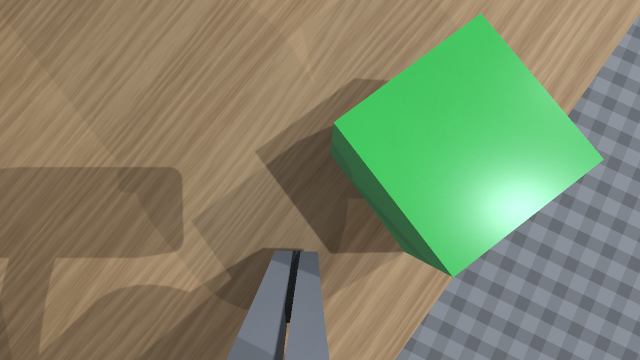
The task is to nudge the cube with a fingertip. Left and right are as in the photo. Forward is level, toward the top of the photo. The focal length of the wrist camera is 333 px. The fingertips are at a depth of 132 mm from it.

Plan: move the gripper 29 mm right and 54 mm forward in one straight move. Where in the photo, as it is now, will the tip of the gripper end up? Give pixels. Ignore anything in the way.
(369, 125)

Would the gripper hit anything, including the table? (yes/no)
yes

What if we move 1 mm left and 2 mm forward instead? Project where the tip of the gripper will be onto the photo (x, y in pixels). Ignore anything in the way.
(293, 252)

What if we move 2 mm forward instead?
(297, 253)

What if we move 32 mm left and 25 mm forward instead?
(219, 195)
